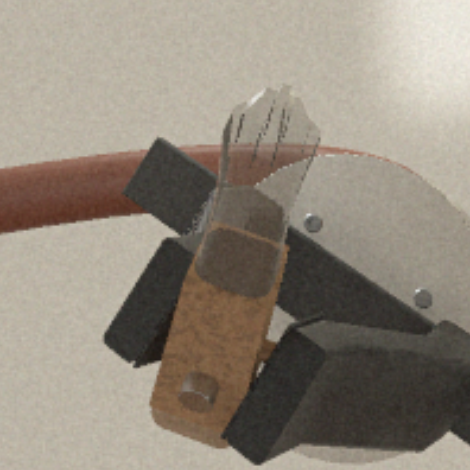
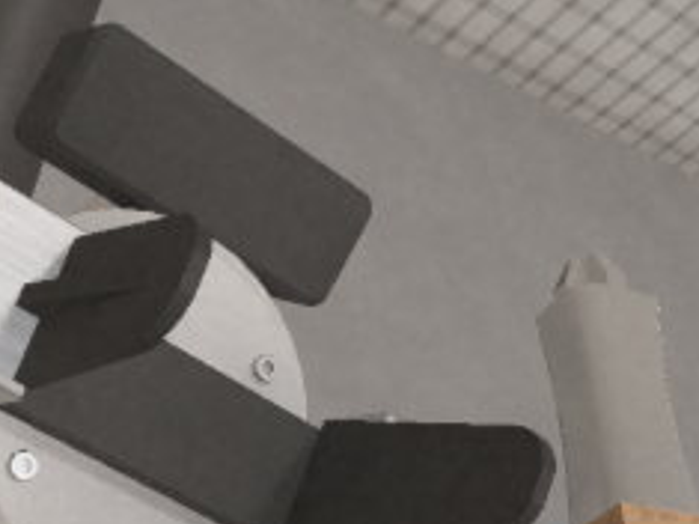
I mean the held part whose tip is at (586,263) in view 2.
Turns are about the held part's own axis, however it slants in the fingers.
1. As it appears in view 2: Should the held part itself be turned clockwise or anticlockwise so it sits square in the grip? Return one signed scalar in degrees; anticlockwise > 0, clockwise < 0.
19
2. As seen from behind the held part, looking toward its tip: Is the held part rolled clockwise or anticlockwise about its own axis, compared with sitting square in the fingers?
clockwise
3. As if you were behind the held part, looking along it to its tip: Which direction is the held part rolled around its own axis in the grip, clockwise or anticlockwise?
clockwise
